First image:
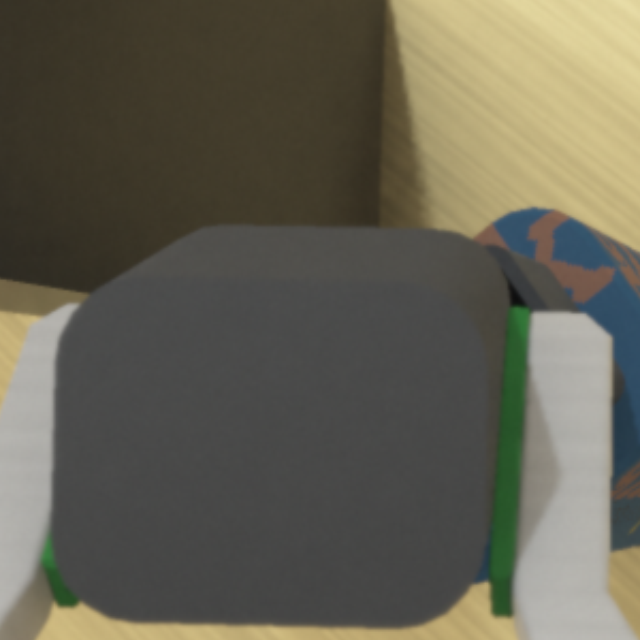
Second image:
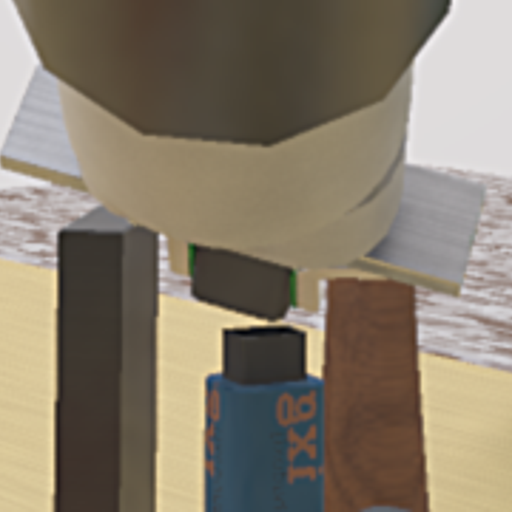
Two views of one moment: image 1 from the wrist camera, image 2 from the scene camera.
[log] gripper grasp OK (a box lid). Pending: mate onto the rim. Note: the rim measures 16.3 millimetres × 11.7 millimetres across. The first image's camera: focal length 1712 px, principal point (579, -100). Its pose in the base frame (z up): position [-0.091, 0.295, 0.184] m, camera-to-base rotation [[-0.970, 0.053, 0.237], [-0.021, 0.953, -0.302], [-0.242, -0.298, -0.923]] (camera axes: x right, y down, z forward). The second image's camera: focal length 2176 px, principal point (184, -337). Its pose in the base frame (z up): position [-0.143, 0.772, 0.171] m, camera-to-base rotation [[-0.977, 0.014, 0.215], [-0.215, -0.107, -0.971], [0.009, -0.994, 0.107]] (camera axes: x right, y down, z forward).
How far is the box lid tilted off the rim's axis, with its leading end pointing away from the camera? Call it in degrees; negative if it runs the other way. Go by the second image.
+17.6
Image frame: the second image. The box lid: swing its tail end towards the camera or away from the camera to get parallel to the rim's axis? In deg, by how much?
away, 17.6°
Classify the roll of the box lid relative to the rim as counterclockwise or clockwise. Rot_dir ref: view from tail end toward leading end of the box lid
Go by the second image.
clockwise
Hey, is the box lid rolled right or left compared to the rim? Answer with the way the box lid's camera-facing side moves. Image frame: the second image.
left
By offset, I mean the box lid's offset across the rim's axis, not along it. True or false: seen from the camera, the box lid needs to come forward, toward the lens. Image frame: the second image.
True
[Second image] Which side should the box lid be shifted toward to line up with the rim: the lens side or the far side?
the lens side
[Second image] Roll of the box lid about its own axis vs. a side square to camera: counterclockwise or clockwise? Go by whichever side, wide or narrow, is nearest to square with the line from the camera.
clockwise
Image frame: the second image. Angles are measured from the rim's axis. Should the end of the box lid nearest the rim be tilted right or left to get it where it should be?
right
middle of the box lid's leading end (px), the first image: (329, 369)
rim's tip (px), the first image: (446, 386)
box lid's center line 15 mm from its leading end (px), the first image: (280, 436)
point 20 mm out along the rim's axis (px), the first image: (327, 373)
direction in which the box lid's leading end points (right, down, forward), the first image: [0.02, 0.04, 1.00]
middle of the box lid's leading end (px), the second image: (242, 295)
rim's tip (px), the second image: (264, 330)
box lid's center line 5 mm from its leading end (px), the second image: (246, 275)
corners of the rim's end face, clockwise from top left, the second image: (219, 328), (285, 322), (310, 332), (243, 338)
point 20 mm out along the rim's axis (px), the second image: (265, 237)
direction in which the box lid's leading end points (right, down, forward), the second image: [-0.16, 0.97, 0.20]
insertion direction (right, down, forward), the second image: [-0.01, 0.99, -0.11]
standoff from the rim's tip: 7.1 mm
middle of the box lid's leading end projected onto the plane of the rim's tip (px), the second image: (242, 328)
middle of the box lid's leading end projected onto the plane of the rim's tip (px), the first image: (370, 374)
